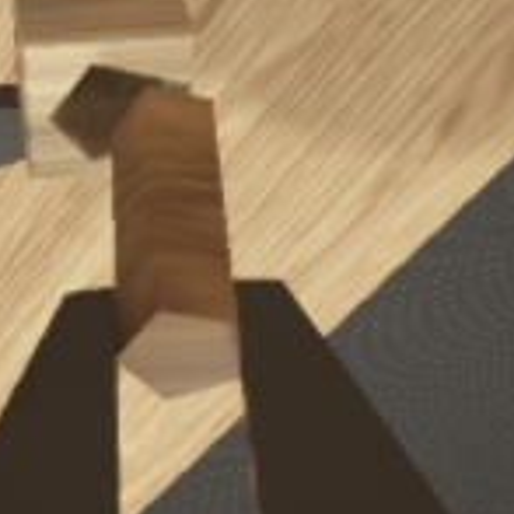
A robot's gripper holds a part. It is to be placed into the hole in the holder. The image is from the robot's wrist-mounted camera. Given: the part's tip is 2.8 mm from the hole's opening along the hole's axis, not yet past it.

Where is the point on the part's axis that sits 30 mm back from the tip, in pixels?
(179, 305)
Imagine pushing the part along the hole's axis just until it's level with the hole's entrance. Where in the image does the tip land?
(164, 116)
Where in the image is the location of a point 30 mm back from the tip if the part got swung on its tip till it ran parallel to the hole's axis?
(214, 303)
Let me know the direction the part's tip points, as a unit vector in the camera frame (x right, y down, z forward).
[-0.03, -0.73, 0.69]
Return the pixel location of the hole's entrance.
(110, 112)
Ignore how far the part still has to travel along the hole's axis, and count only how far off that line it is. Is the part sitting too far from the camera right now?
Yes
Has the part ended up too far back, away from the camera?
Yes
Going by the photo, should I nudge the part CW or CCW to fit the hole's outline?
Nudge it 5.1° CW.
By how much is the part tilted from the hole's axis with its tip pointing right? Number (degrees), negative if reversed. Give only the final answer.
6.6
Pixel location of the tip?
(167, 129)
